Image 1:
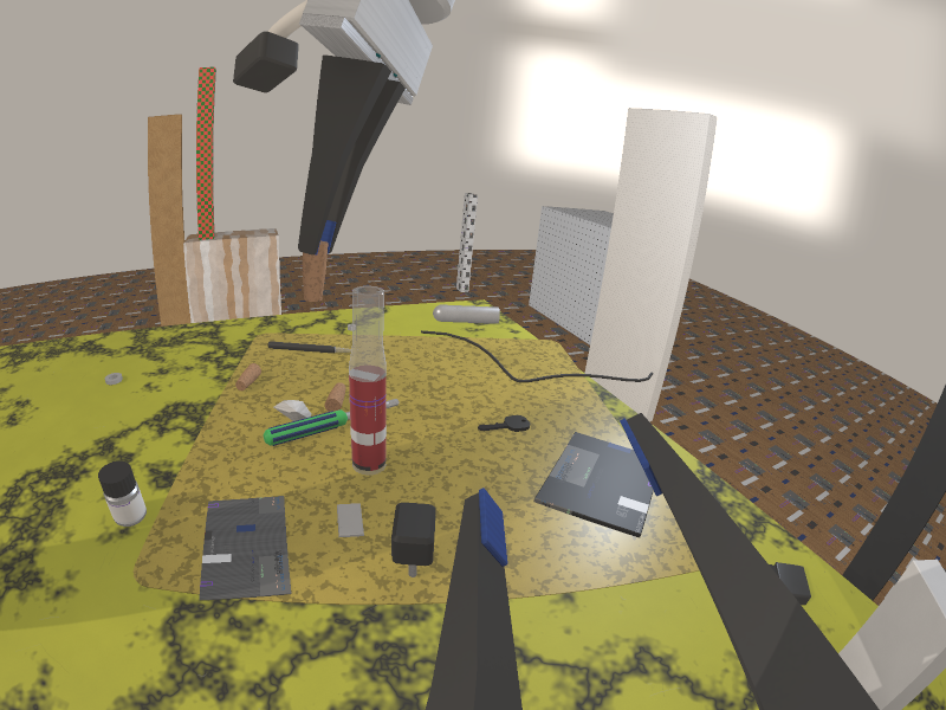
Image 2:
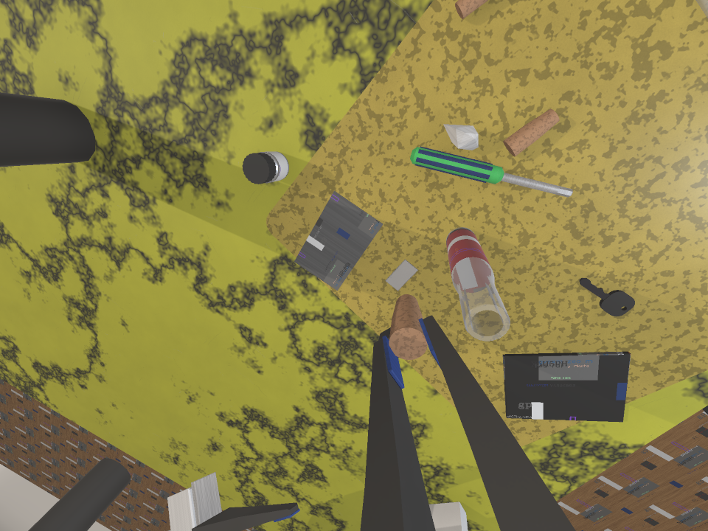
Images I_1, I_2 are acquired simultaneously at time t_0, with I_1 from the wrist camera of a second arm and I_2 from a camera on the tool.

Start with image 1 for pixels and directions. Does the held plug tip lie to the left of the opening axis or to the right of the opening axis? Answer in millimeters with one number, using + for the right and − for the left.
-33.7
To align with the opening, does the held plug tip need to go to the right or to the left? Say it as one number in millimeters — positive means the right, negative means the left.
33.7
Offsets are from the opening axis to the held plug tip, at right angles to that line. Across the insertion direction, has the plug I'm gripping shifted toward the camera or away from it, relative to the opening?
It has shifted toward the camera.
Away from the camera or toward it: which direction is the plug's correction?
Away from the camera.
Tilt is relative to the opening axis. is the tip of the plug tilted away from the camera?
no
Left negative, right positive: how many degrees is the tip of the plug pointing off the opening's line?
-2.7°
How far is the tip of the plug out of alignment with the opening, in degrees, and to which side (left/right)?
2.7 degrees, left
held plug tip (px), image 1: (313, 299)
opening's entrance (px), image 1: (368, 290)
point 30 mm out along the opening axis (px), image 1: (369, 243)
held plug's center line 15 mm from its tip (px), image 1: (313, 274)
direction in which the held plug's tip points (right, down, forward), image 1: [-0.12, 0.93, 0.34]
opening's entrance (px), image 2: (486, 323)
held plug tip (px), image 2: (406, 304)
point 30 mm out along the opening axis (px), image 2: (500, 365)
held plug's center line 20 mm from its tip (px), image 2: (407, 325)
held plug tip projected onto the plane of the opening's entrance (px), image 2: (407, 303)
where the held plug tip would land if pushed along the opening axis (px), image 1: (313, 300)
